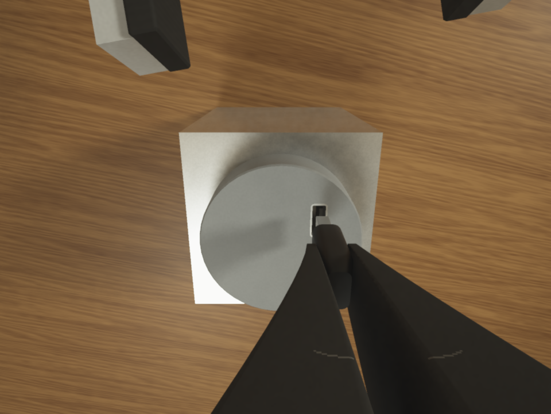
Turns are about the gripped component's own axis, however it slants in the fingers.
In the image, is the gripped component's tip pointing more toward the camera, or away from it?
Away
